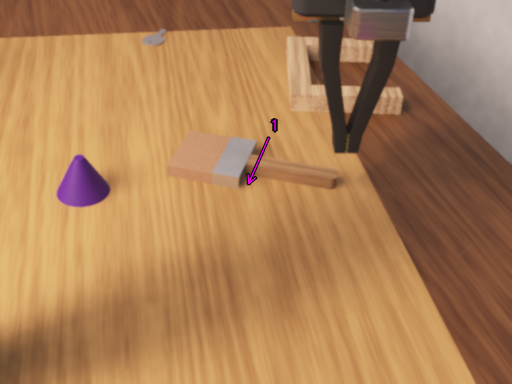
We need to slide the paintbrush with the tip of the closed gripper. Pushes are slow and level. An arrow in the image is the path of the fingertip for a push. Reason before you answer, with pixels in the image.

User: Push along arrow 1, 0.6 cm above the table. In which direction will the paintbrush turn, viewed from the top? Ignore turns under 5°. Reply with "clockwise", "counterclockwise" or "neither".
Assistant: Center of mass: [237, 162]
Path: [268, 137] to [248, 183]
Looking along the push, its line passes 1.9 cm left of the center of mass.
Pushing on the left turns it clockwise.
Answer: clockwise
